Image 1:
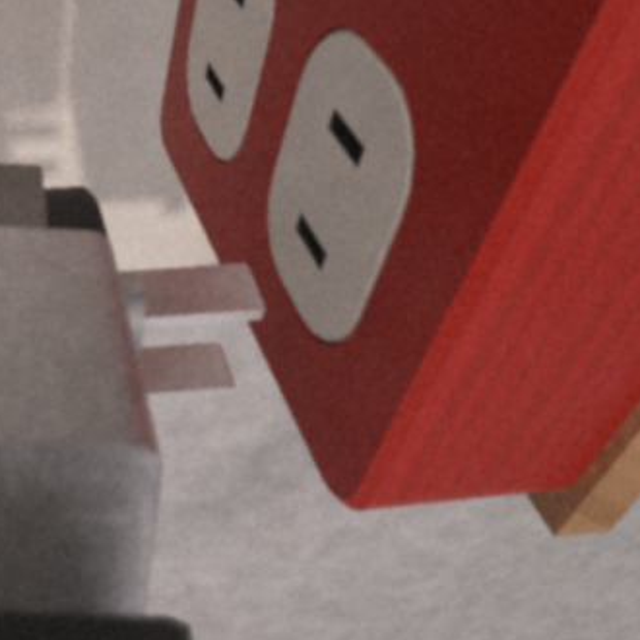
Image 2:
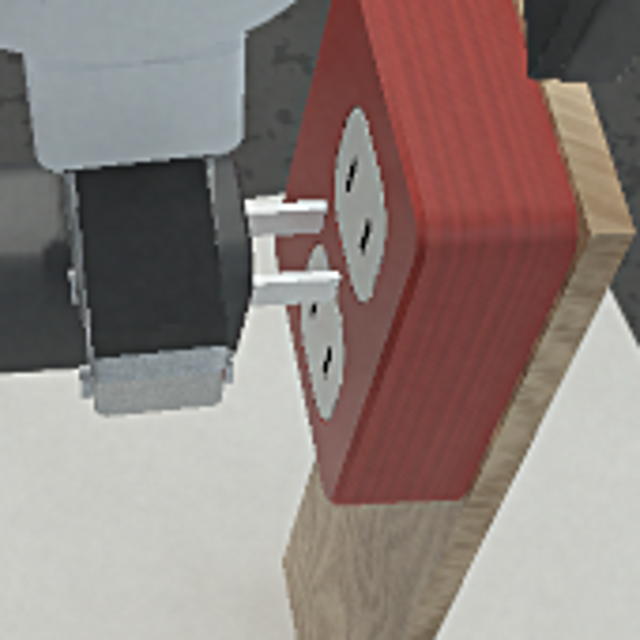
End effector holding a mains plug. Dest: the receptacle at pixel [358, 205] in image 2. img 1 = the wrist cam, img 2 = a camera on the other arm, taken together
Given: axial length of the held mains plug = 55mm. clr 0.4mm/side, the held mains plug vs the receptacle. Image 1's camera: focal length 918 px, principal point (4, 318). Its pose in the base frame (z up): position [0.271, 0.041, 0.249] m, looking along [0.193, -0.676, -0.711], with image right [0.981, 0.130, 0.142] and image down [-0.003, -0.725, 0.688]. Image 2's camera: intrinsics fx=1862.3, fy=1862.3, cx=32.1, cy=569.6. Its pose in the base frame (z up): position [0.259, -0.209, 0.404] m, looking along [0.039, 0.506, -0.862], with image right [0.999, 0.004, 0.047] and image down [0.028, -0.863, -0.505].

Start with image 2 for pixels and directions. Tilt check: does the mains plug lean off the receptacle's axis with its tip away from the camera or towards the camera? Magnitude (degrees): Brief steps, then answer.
If it were straight, the mains plug would be seen about 76° from end-on
It's seen about 76° from end-on
Its back end leans 76 - 76 = 0°
Answer: 0 deg
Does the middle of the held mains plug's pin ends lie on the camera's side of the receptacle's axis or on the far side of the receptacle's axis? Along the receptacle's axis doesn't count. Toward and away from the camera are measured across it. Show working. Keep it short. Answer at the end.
Image 2: tip at (331, 251), receptacle at (358, 205)
Image 1: tip at (241, 331), receptacle at (327, 191)
Let g be the gap along the axis, d the offset away from image 2's camera, and s the offset downward in image 2
s ≈ 6.8 mm
In image 2 it looks 4.2 mm out along the axis: 0.96 g + 0.26 d = 4.2
In image 1 it looks 14.0 mm across the axis (down is positive): -0.98 d + 0.21 s = 14.0
Solving: g = 7.8 mm, d = -12.8 mm
Answer: Camera's side
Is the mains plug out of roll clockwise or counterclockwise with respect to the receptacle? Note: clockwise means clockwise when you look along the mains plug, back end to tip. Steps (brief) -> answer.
Across its tip, its midline runs from (323, 212) to (338, 290)
Matched to the receptacle, that would run from (322, 215) to (339, 287)
So it's rolled about 6° clockwise
Answer: Clockwise
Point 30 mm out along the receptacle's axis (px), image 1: (32, 209)
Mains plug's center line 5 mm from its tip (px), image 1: (195, 334)
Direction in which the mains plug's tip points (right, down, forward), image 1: [0.99, -0.07, 0.11]
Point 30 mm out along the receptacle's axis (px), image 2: (172, 213)
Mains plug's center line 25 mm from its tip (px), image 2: (169, 260)
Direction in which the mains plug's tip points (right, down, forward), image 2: [0.99, -0.07, 0.08]
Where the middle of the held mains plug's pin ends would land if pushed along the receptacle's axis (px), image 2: (381, 249)
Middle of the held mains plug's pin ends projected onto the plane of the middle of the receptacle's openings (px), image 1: (312, 325)
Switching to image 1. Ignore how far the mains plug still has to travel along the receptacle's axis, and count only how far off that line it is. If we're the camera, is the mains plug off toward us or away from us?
away from us
